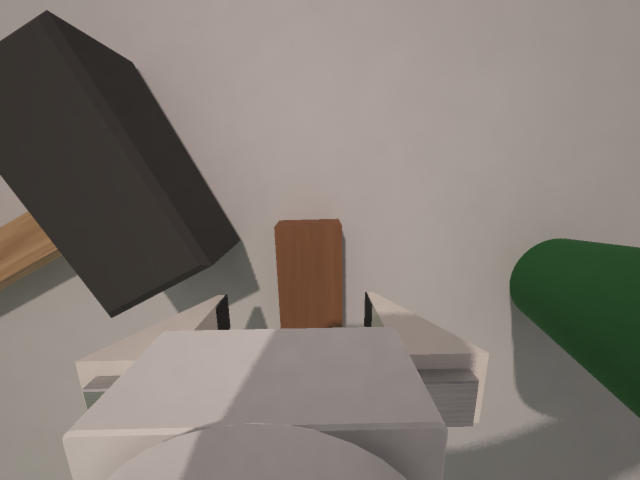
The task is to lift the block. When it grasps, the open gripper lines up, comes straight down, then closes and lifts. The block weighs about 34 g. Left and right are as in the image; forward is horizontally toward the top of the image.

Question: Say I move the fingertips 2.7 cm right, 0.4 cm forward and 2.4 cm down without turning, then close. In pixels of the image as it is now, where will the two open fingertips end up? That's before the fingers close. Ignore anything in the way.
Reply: (289, 284) and (405, 282)

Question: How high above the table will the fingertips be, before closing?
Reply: 1.4 cm

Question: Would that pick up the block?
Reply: No.

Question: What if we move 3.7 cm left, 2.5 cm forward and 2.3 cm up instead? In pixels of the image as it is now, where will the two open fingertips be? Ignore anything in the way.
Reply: (108, 280) and (281, 277)

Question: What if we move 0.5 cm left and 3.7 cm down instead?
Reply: (239, 282) and (346, 280)

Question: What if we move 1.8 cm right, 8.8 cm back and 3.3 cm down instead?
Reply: (279, 406) and (377, 404)

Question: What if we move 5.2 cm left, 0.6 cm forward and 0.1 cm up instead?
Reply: (117, 301) and (256, 299)
